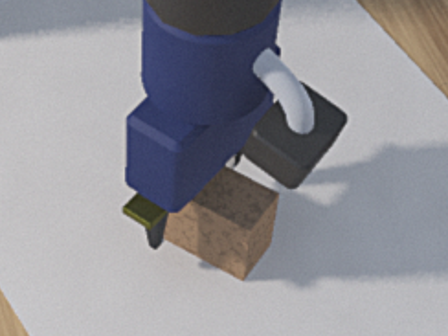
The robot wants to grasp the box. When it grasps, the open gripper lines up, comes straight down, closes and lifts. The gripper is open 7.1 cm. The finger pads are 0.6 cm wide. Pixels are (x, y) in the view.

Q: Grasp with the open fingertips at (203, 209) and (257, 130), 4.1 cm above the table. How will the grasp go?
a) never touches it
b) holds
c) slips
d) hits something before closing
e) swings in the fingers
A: d
